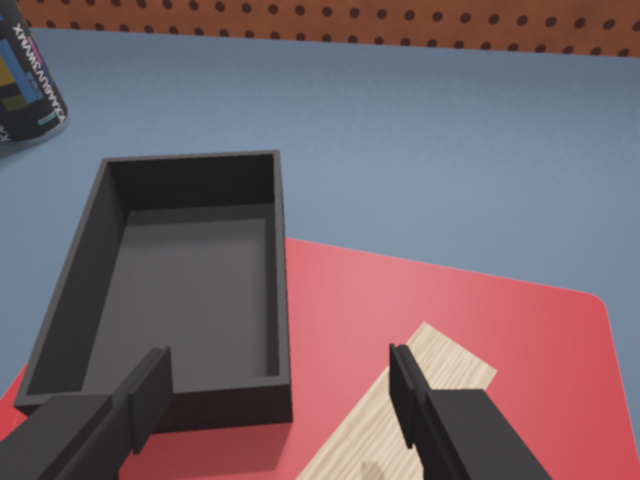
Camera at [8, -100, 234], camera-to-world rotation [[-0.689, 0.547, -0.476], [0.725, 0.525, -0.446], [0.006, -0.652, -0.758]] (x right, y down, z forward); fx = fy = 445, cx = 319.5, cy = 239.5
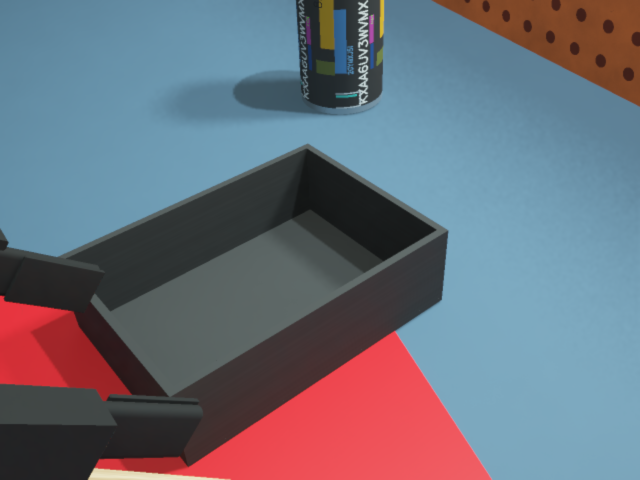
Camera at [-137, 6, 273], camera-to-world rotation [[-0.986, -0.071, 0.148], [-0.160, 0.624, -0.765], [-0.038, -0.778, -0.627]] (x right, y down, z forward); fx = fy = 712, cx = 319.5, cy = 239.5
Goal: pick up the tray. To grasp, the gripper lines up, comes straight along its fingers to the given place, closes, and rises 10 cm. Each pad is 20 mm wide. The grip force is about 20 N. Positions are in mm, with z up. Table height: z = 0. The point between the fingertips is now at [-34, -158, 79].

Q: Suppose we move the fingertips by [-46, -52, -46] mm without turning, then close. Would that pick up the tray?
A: Yes.

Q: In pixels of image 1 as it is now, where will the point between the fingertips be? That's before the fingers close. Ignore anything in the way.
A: [282, 286]

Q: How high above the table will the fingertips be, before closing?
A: 34 mm

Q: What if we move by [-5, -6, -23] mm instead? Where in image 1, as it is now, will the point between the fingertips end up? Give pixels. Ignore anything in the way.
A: [282, 375]

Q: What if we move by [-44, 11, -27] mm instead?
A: [373, 344]

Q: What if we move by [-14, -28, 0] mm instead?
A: [259, 302]

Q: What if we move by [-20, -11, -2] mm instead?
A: [298, 319]
